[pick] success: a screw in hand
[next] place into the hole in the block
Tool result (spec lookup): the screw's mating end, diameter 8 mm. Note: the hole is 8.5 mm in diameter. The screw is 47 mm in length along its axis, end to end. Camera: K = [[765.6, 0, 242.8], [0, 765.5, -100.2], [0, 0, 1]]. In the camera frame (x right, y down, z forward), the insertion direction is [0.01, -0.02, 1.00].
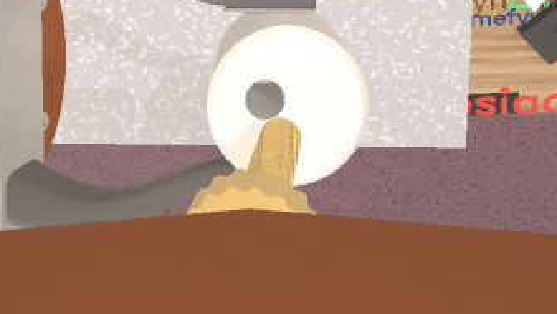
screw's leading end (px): (280, 137)
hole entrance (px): (265, 99)
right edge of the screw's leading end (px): (300, 136)
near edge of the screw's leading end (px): (278, 117)
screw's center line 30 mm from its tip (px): (262, 203)
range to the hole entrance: 16.8 cm
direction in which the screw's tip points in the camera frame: [0.14, -0.03, 0.99]
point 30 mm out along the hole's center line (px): (268, 148)
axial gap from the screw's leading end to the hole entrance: 16.8 mm
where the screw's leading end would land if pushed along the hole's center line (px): (277, 110)
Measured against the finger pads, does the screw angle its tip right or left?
right
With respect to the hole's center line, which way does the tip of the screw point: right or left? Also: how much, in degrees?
right, 8°
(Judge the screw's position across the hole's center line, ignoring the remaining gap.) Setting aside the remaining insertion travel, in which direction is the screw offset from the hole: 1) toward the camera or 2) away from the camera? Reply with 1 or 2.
2
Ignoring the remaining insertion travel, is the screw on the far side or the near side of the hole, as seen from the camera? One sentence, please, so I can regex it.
It is on the far side.
